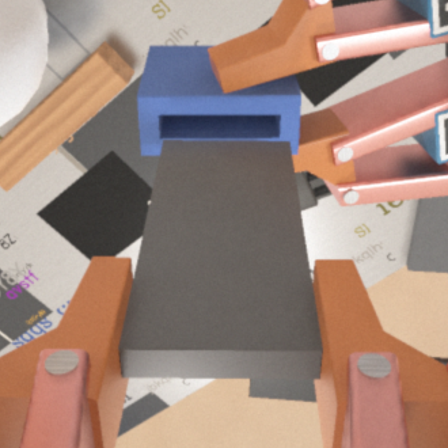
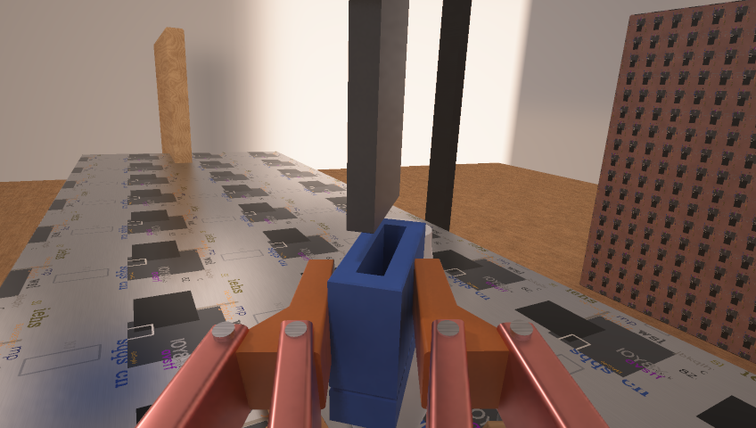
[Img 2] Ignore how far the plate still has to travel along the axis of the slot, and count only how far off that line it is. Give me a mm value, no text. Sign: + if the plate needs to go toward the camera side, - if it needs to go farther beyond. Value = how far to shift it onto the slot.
-1.1
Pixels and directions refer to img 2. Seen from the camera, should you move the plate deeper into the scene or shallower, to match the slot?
Deeper
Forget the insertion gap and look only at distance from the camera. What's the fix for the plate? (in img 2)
Move it away from the camera.
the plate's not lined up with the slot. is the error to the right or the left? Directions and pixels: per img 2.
to the left
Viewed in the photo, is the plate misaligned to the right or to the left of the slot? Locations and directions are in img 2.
Left
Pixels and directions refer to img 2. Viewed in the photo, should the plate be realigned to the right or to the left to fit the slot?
Right
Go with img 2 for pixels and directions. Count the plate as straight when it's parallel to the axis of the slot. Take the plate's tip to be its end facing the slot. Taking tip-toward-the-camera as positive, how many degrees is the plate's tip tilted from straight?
2 degrees
